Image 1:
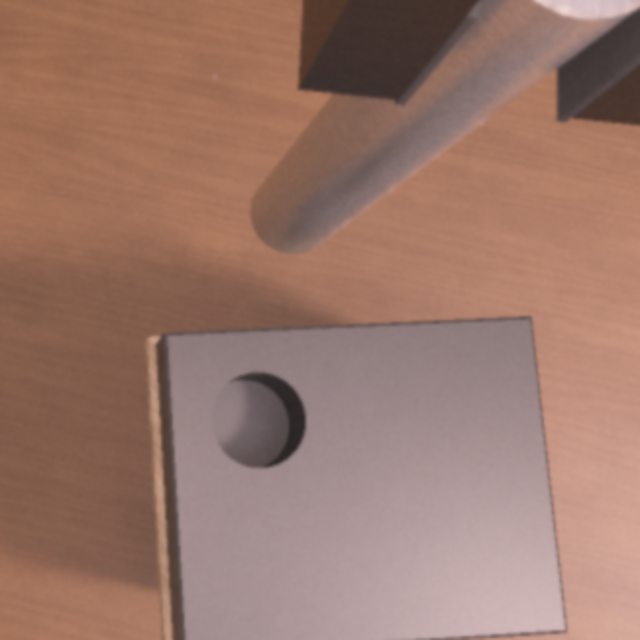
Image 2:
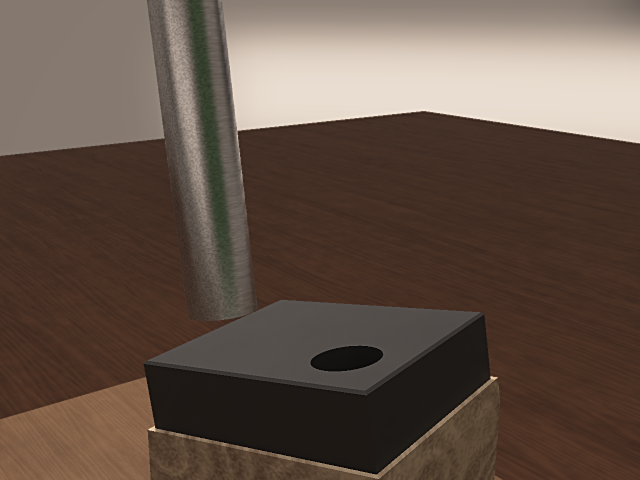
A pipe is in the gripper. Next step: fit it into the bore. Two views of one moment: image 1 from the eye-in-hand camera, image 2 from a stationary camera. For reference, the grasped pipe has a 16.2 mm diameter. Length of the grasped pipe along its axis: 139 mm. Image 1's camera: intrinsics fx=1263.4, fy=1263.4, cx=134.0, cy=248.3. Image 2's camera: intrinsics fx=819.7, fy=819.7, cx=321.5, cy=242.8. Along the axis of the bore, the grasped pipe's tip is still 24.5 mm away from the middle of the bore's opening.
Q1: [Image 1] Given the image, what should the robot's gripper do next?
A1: Swing the pipe's back end 2 degrees up in the image, pivoting on its tip. Move the pipe 3 mm left and 38 mm down in the image. Then push it straight in.
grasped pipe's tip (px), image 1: (291, 212)
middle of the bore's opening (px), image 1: (259, 419)
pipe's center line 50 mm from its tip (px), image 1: (350, 156)
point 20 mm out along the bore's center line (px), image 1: (276, 413)
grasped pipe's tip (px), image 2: (222, 311)
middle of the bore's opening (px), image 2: (346, 358)
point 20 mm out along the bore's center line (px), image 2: (337, 286)
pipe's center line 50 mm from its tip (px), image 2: (196, 93)
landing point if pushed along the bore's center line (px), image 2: (238, 410)
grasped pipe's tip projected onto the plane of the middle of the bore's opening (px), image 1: (270, 237)
